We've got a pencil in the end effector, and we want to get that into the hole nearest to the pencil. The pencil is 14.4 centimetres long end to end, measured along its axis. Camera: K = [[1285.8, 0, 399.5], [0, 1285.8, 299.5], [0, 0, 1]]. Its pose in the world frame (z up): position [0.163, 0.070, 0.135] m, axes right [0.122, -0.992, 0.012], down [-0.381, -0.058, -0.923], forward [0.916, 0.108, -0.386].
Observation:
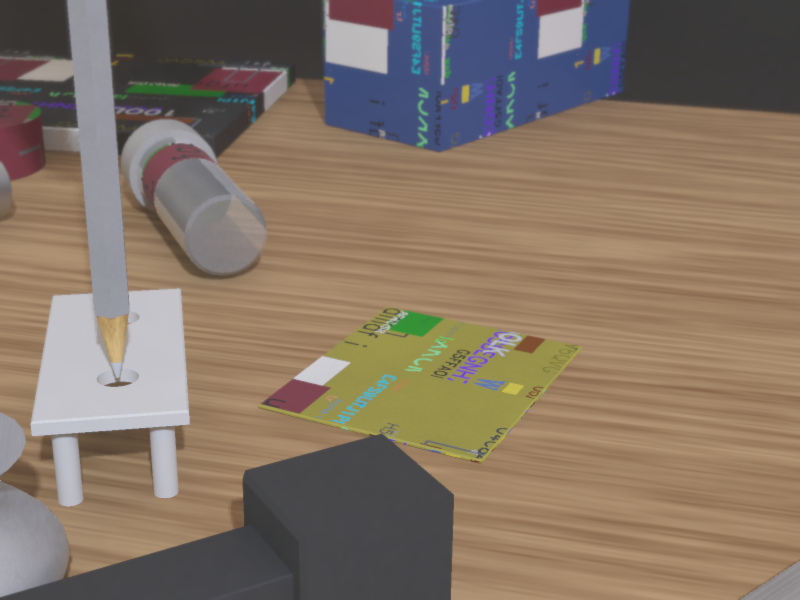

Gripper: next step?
It's lined up and straight, so slide it straight in.

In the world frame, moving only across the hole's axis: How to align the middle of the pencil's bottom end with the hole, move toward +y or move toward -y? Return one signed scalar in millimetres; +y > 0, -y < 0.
0.0

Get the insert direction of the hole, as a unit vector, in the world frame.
[0.00, 0.00, -1.00]

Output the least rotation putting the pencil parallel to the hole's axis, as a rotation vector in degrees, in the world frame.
[0, 0, 0]

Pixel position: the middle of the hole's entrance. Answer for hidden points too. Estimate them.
(117, 377)

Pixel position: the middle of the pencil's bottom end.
(117, 376)

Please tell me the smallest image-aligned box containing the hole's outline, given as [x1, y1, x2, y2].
[96, 368, 138, 386]

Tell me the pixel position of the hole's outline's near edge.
(118, 386)

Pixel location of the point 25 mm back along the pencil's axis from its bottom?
(108, 263)

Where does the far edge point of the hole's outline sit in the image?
(117, 368)

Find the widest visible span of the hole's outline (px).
42

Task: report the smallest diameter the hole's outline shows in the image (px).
18

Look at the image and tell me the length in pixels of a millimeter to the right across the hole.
5.0

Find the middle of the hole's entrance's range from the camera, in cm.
27.2 cm

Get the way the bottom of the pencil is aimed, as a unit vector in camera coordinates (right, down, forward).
[-0.01, 0.92, 0.39]

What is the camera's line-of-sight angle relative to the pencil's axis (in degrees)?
64

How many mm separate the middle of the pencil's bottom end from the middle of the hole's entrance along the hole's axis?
0.2 mm

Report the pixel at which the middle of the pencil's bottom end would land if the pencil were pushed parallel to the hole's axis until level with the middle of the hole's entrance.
(117, 377)
